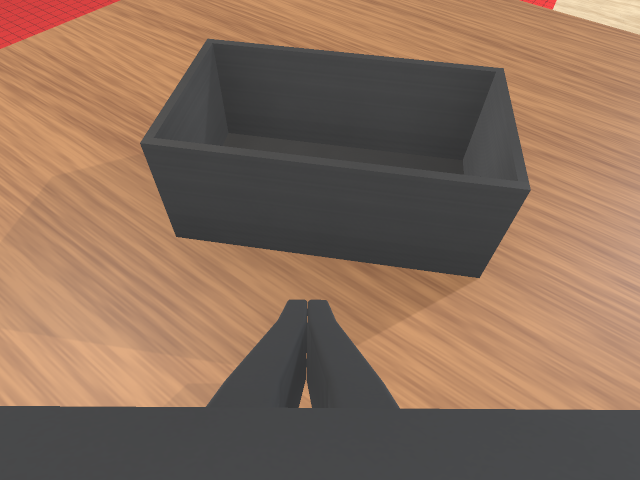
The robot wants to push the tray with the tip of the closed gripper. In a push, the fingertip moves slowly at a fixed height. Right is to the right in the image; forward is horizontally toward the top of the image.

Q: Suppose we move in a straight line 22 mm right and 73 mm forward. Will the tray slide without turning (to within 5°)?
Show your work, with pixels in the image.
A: The push goes from (307, 328) to (355, 191).
In the image, it goes mostly up.
The center of mass is at (337, 163). Projected to the push's height, it's at (336, 168).
The push's line passes right of the center of mass.
Pushing up, right of the center of mass, turns it counterclockwise.
Answer: No.
